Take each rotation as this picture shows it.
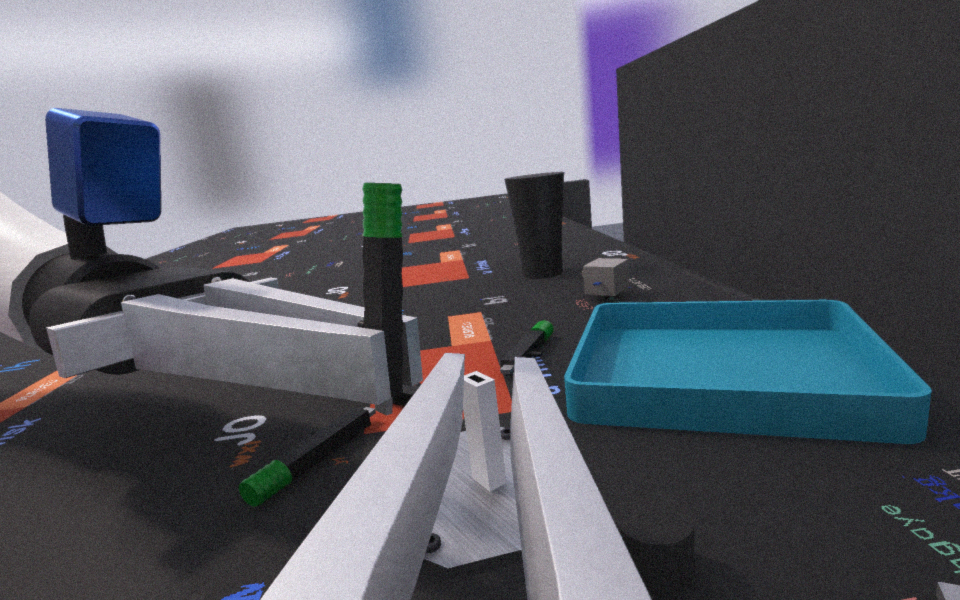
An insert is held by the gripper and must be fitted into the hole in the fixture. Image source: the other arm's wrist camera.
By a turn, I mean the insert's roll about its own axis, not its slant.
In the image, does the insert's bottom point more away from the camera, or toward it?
Away

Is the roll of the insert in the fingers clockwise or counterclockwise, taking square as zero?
Clockwise

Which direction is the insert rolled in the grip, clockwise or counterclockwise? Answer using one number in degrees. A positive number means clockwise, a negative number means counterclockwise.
11
